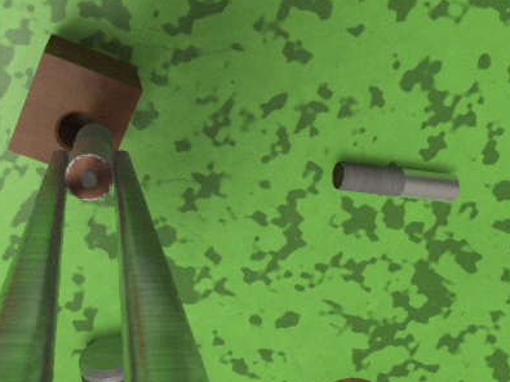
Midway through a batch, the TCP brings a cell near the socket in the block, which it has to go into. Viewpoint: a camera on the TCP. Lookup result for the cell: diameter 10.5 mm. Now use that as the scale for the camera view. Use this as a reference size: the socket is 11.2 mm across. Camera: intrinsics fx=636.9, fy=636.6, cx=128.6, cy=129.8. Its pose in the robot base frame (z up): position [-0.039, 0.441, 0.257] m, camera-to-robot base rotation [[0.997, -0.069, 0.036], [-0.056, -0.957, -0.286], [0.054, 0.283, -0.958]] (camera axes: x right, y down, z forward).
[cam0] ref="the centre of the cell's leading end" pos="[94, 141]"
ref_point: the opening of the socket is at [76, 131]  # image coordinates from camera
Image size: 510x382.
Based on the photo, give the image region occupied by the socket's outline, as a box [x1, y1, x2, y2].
[58, 113, 95, 149]

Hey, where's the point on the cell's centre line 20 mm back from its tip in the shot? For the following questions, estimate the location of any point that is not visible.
[92, 155]

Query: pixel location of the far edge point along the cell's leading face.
[93, 159]

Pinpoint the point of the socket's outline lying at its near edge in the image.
[77, 113]

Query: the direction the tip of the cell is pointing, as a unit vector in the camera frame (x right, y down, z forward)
[-0.03, -0.16, 0.99]

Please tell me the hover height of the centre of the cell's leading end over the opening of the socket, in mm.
10 mm

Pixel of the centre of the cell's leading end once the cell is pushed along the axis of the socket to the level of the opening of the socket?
[94, 131]

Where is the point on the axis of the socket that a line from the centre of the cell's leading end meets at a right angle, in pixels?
[76, 141]

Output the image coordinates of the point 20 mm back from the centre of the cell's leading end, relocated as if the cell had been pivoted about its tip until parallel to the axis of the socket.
[94, 165]

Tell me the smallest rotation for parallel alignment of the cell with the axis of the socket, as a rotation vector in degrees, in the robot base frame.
[7, 1, 0]

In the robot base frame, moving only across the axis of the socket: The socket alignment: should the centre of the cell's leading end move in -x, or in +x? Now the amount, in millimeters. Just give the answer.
-x, 5 mm

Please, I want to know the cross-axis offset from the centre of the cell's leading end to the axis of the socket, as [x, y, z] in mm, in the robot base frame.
[-5.1, 0.3, 0.0]

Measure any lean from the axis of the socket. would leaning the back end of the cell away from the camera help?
yes

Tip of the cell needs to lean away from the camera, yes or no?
No

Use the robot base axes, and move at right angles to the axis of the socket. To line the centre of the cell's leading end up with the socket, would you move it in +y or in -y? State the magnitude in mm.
0 mm

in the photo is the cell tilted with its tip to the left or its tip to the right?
right

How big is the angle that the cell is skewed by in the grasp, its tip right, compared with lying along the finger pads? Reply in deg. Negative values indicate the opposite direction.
+2

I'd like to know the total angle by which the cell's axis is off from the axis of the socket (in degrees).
7 degrees
